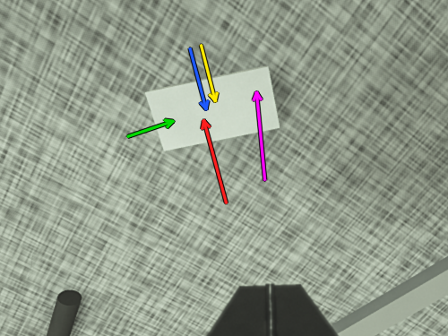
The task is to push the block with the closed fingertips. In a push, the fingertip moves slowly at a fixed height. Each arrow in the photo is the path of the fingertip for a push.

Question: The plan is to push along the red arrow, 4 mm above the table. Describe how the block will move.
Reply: It slides, and turns clockwise by about 10° (seen from above).
